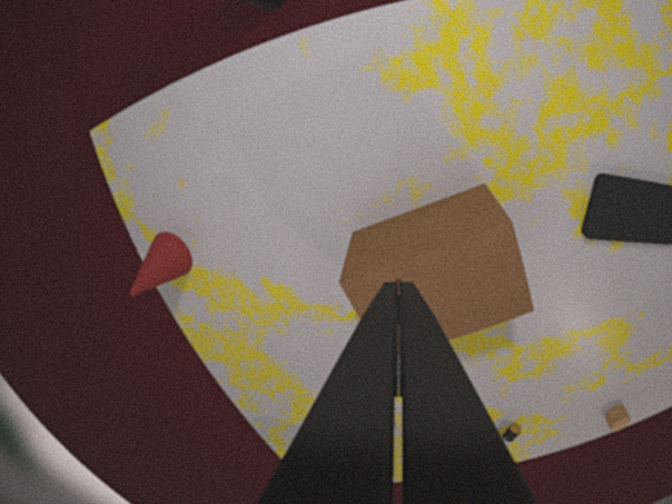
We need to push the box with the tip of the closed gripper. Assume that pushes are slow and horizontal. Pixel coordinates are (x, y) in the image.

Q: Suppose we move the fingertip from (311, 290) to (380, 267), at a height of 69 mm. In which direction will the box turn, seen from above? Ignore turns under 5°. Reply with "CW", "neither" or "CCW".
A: CW
